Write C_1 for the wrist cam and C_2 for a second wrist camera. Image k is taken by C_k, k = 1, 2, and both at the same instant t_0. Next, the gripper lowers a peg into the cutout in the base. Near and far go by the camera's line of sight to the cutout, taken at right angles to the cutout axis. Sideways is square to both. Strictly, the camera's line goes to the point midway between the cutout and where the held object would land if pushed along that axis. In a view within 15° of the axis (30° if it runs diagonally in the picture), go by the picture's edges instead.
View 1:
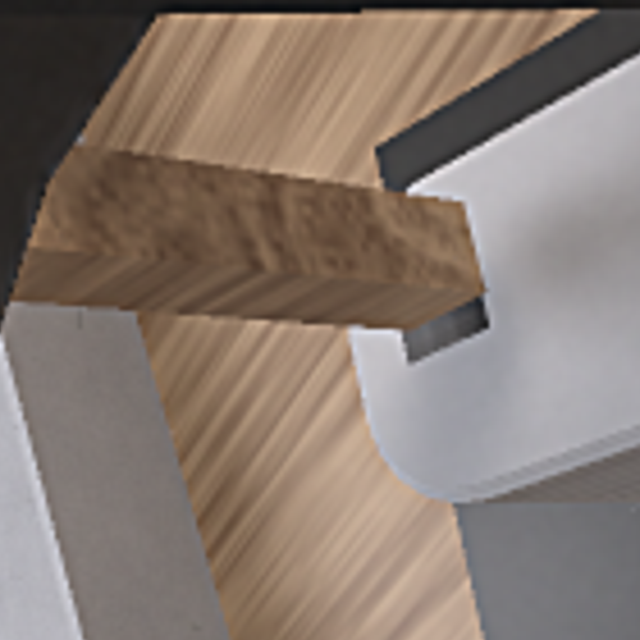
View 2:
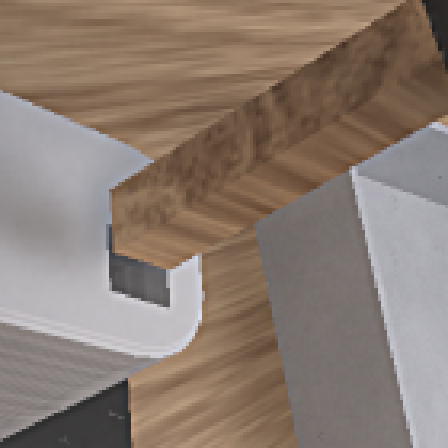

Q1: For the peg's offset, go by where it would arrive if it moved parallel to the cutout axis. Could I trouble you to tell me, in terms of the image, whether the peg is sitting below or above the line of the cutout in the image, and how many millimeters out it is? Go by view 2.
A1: Above, 3.6 mm
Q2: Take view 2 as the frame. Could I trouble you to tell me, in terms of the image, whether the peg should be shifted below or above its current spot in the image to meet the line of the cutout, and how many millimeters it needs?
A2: Below, 3.6 mm
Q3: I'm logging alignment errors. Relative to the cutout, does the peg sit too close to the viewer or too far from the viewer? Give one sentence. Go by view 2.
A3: It sits too close to the viewer.
